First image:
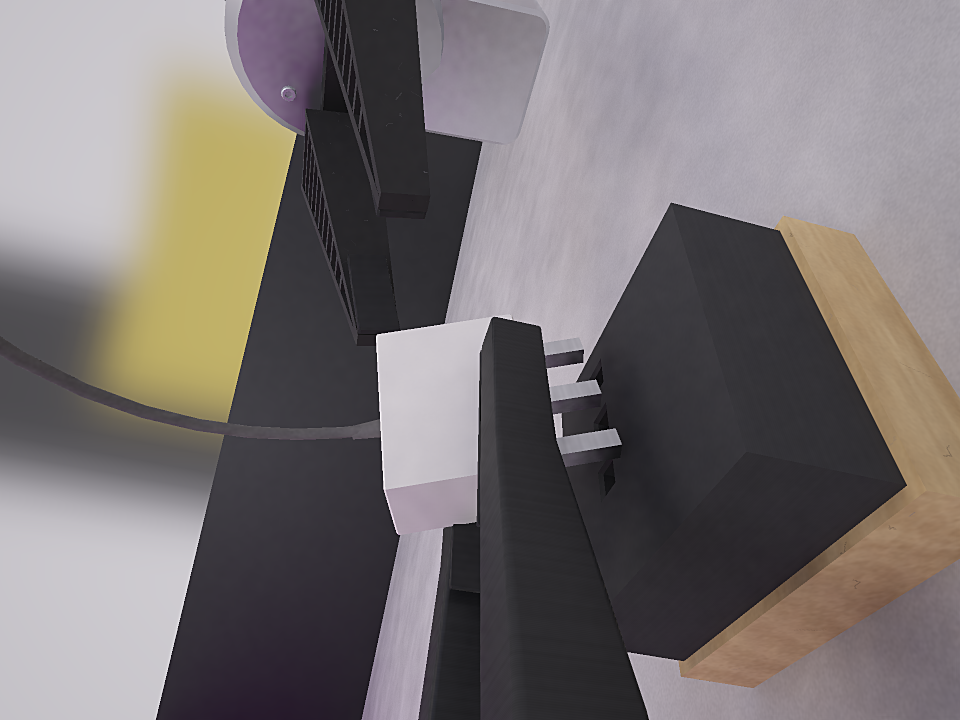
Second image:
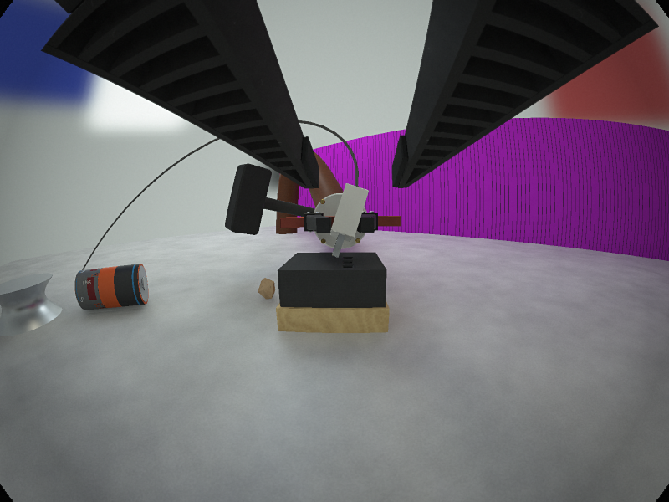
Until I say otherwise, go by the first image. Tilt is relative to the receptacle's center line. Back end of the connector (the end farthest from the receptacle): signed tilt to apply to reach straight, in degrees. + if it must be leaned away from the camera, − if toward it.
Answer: -5°

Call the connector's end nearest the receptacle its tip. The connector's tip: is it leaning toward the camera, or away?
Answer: toward

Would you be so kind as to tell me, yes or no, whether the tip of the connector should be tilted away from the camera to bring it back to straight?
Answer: Yes

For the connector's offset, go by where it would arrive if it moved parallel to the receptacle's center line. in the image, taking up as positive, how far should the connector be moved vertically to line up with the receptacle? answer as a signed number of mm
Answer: -6 mm

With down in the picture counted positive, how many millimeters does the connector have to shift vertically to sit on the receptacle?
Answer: 6 mm

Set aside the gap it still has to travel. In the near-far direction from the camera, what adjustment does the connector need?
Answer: Move it farther from the camera.

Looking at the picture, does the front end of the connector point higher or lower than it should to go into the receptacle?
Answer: higher

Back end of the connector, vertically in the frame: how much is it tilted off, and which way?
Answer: 21°, down

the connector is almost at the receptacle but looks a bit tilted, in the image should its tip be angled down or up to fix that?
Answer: its tip should be angled down.
